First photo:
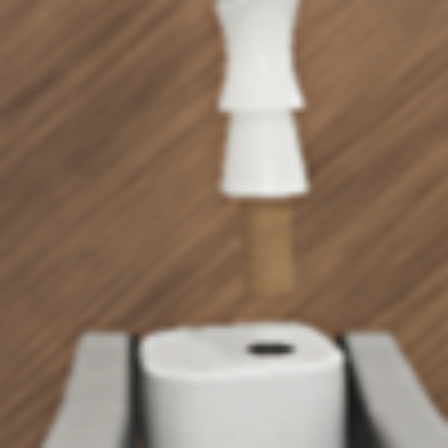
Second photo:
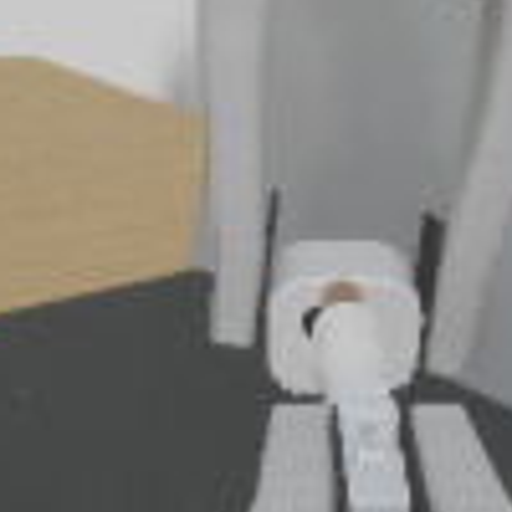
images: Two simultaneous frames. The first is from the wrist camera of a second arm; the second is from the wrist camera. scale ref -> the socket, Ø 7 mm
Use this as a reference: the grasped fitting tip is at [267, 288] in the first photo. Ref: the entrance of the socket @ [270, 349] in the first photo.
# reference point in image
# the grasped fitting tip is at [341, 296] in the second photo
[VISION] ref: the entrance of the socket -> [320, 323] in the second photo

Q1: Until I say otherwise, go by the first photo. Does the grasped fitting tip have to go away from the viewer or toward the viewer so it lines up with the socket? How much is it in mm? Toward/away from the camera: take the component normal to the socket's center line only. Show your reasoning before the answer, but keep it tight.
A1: The first photo: tip at [267, 288], socket at [270, 349]
The second photo: tip at [341, 296], socket at [320, 323]
Let g be the gap along the axis, d the offset away from the first photo's camera, and s the offset to the right in the first photo
s ≈ -0.1 mm
In the first photo it looks 7.6 mm out along the axis: 0.96 g + 0.27 d = 7.6
In the second photo it looks -4.0 mm out along the axis: 0.47 g + 0.83 d - 0.3 s = -4.0
Solving: g = 11.0 mm, d = -11.1 mm
=> 11.1 mm away

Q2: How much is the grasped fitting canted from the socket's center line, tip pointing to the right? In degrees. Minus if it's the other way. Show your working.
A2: Tip at [267, 288]
30 mm back along its center line: [258, 55]
If it were straight, that would be at [258, 55]
The difference has a component of 0.0 px to the right
At about 7.81 px/mm, that's 0.0 / 7.81 = 0.0 mm
Its back end leans asin(0.0 / 30) = 0° that way
=> 0
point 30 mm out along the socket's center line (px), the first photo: [262, 133]
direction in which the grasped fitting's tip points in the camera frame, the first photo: [0.04, 1.00, 0.00]
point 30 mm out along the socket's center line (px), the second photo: [330, 415]
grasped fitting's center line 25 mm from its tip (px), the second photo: [352, 373]
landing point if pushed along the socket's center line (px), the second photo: [337, 268]
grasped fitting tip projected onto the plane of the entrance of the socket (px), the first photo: [270, 372]

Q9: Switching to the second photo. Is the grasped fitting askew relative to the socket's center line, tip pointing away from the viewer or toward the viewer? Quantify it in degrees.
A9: 0 degrees
